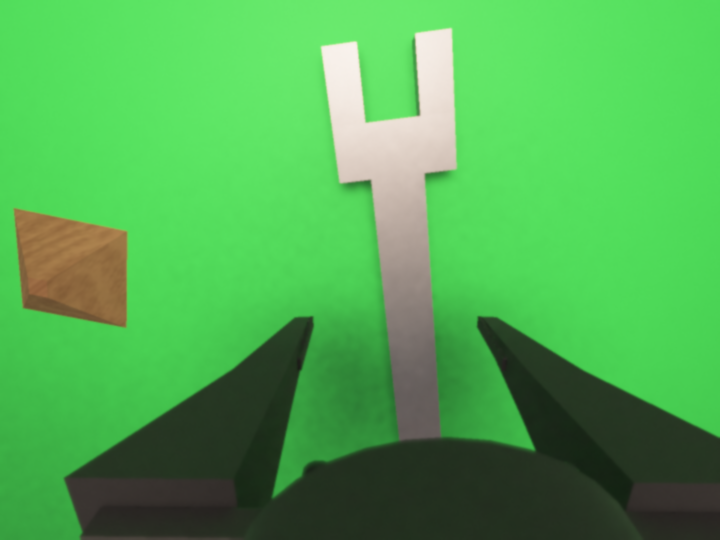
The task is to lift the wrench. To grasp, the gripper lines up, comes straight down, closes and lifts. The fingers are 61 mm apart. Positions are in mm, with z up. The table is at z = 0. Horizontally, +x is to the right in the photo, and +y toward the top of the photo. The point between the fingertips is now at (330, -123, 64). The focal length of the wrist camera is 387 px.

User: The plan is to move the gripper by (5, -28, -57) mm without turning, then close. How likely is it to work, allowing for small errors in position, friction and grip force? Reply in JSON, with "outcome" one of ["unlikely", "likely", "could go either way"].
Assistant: {"outcome": "likely"}

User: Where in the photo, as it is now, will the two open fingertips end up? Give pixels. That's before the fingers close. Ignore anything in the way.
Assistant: (338, 319) and (451, 319)
